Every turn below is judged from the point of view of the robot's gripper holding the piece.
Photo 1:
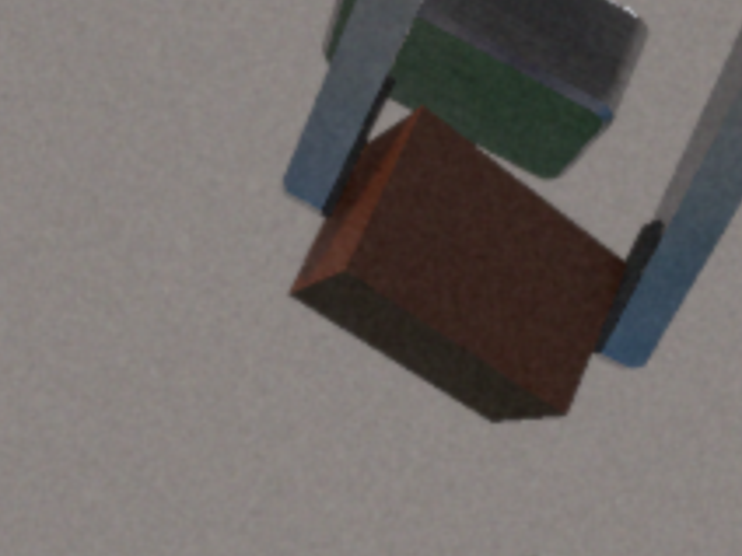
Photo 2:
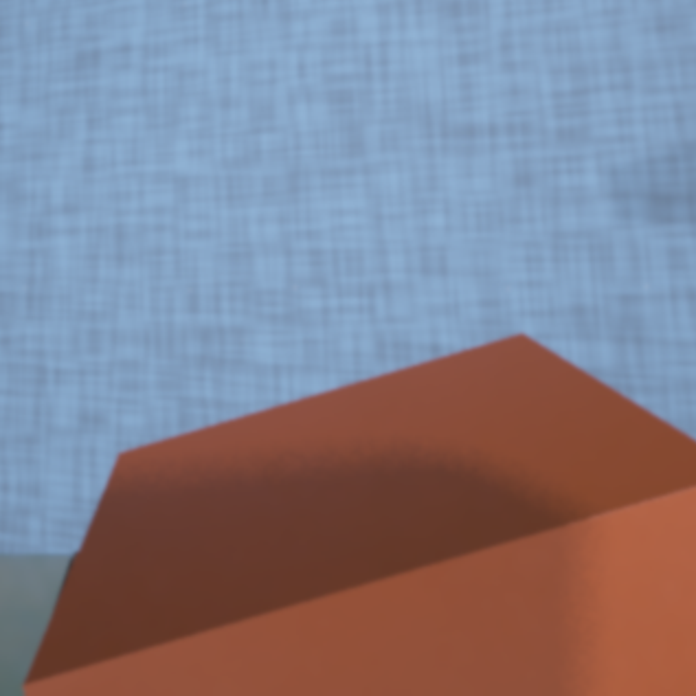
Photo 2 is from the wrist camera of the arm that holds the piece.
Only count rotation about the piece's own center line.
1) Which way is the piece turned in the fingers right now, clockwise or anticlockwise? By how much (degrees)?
anticlockwise, 17 degrees
